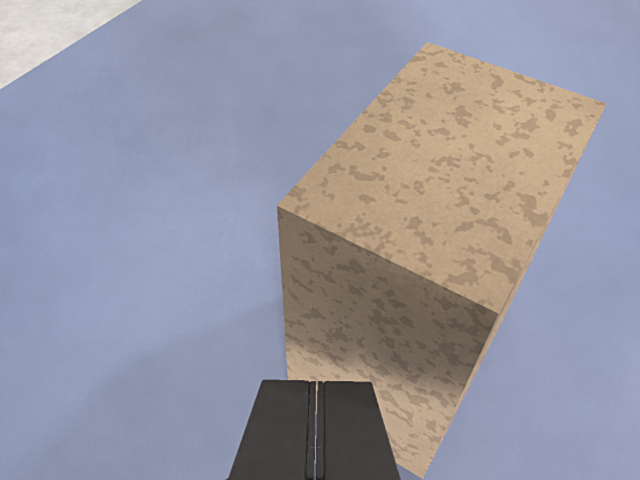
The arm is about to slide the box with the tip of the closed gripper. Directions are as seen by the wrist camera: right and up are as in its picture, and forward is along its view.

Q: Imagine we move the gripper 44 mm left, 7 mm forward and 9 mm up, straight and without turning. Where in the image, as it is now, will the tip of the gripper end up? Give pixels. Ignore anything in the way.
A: [94, 360]

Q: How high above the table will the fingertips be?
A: 52 mm

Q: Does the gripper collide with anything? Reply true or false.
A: false
